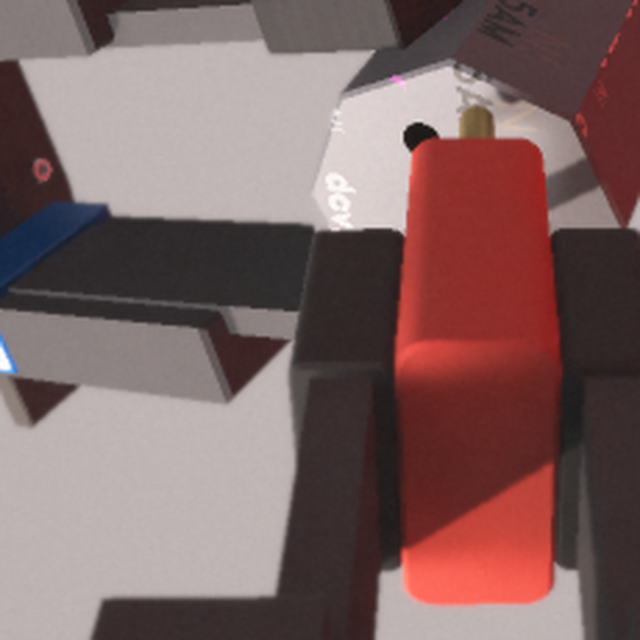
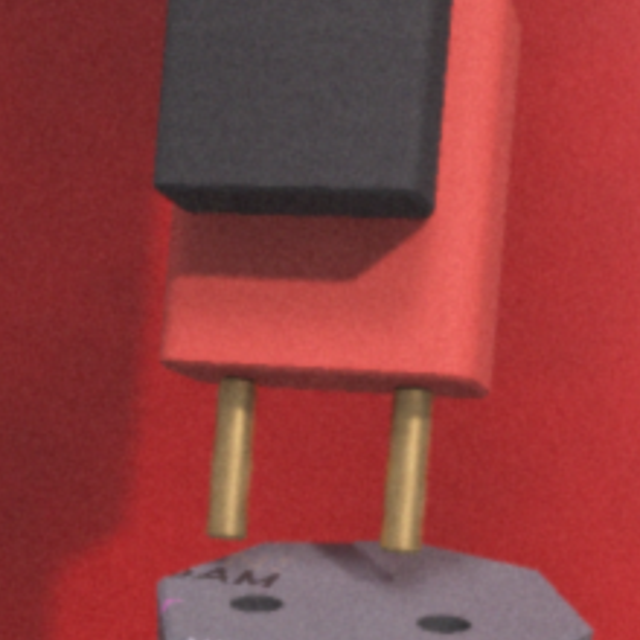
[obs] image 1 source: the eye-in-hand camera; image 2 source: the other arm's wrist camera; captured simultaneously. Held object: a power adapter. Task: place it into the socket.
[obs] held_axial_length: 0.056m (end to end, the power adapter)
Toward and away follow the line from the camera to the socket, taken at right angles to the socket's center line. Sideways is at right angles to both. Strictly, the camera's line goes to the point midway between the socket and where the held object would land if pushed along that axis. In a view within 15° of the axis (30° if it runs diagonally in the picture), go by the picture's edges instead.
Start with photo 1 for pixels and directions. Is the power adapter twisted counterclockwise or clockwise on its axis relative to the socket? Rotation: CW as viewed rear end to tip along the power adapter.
clockwise
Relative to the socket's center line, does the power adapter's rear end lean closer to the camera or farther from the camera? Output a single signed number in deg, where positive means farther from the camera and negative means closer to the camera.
-10
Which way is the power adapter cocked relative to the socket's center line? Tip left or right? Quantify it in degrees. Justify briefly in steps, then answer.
Tip at (477, 184)
50 mm back along its center line: (478, 441)
If it were straight, that would be at (327, 439)
The difference has a component of 127.9 px right
At about 9.99 px/mm, that's 127.9 / 9.99 = 12.8 mm
Its rear end leans asin(12.8 / 50) = 15° that way, so its tip points left
Final answer: left, 15°
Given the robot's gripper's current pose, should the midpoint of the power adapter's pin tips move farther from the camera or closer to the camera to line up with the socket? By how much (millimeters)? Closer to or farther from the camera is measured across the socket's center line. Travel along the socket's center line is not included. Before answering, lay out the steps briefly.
Photo 1: tip at (477, 184), socket at (428, 201)
Photo 2: tip at (311, 546), socket at (348, 613)
Let g be the gap along the axis, d the offset away from photo 1's camera, and s the offset to the right in photo 1
s ≈ 4.4 mm
In photo 1 it looks -5.2 mm out along the axis: 0.62 g + 0.78 d - 0.01 s = -5.2
In photo 2 it looks 6.9 mm out along the axis: 0.94 g - 0.22 d + 0.25 s = 6.9
Solving: g = 3.9 mm, d = -9.7 mm
Final answer: farther, 9.7 mm
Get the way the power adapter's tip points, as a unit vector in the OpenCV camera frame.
[-0.01, -0.50, 0.87]
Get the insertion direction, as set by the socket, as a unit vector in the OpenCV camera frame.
[0.30, -0.51, 0.81]
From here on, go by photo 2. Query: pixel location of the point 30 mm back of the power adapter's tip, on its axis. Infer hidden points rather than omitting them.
(335, 259)
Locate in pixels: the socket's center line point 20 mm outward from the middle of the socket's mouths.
(356, 414)
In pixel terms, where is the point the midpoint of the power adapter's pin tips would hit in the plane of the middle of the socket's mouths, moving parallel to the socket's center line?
(310, 581)
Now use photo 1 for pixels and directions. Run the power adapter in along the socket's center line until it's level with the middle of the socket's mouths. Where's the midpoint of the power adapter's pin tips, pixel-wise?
(486, 169)
